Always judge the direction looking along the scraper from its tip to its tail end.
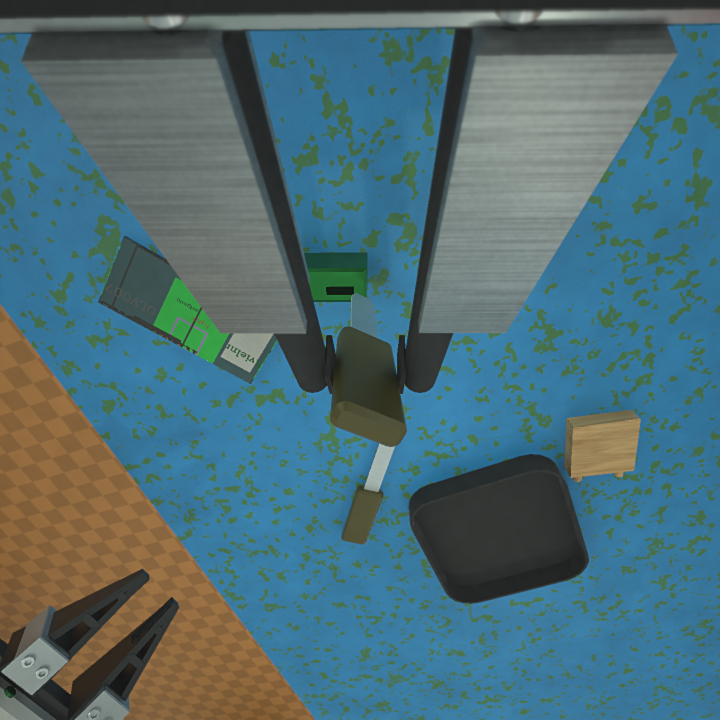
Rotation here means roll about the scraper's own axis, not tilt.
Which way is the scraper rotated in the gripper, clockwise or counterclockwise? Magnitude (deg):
26° counterclockwise

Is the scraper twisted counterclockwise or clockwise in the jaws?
counterclockwise
